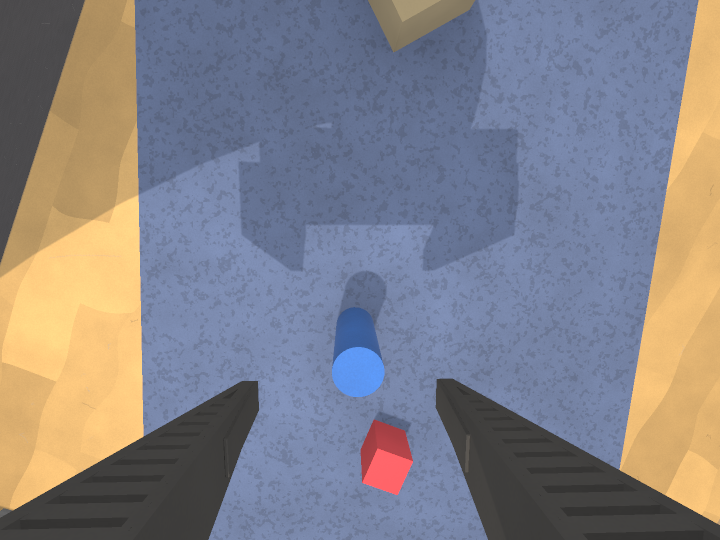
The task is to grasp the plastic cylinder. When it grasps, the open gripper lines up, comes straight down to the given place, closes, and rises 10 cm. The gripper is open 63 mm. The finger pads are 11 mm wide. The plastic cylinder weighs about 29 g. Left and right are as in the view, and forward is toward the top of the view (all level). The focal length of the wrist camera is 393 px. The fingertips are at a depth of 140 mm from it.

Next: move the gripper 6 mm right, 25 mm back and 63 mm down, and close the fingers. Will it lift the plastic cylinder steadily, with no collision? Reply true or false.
false
